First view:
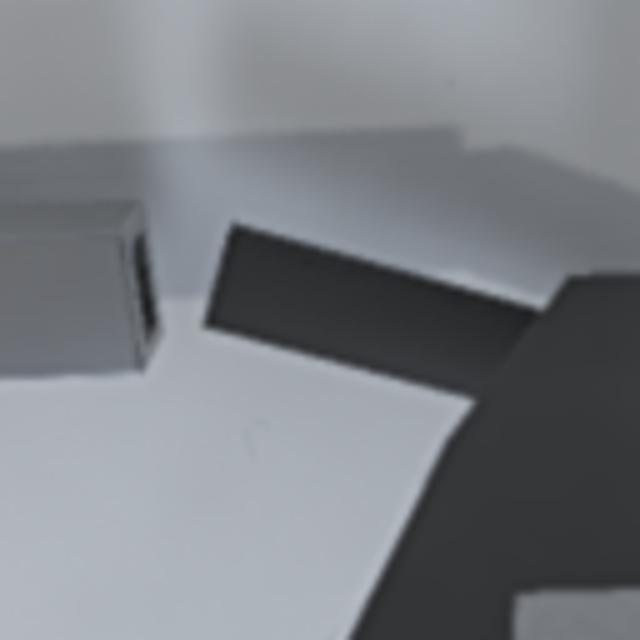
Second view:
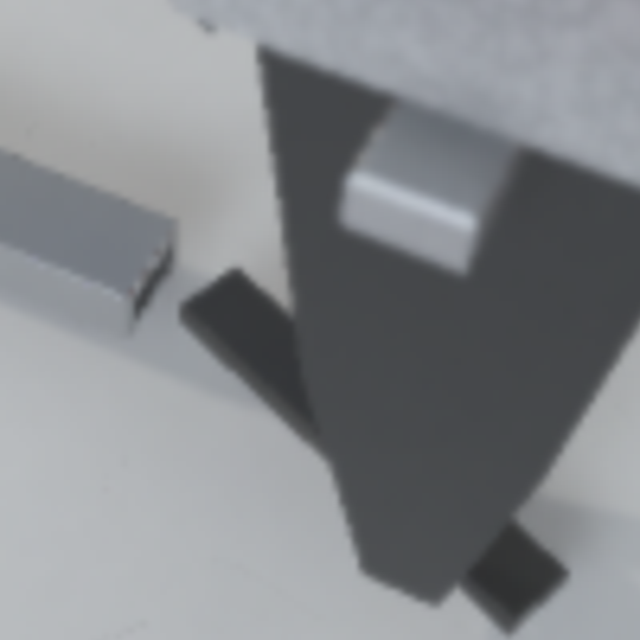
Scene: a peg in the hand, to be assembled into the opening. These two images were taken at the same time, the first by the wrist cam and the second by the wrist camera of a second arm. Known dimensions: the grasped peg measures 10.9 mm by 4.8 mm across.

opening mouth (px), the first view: (144,286)
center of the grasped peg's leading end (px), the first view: (216,274)
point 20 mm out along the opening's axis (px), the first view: (331,278)
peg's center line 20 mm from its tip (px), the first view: (398,324)
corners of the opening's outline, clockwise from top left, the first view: (143,227), (157,324), (145,346), (130,247)
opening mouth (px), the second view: (154,281)
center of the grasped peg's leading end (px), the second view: (208,293)
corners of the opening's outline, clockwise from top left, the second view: (172,241), (172,265), (135,320), (135,297)
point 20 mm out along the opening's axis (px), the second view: (280,333)
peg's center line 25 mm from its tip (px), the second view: (330,408)
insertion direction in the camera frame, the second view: [-0.89, -0.37, 0.26]
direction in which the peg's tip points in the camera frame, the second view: [-0.67, -0.62, 0.41]
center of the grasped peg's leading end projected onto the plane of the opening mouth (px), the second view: (158,272)
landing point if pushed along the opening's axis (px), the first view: (141,277)

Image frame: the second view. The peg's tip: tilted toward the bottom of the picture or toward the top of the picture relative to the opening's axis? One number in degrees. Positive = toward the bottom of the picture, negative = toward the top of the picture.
-19

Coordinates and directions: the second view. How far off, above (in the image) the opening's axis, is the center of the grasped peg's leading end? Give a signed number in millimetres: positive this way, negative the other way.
1.4

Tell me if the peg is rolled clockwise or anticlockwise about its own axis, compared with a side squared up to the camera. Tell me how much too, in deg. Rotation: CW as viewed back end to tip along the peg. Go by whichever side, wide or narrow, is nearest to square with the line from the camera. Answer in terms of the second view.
Hard to tell from this view: somewhere between 38 deg clockwise and 1 deg anticlockwise. I'd look again from closer, or from another side.

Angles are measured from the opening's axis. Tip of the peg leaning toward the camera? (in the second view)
No

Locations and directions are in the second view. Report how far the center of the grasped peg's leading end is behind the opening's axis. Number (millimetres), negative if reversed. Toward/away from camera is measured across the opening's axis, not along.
0.3

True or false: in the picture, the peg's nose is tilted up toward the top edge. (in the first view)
True

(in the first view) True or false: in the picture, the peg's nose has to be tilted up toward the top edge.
False
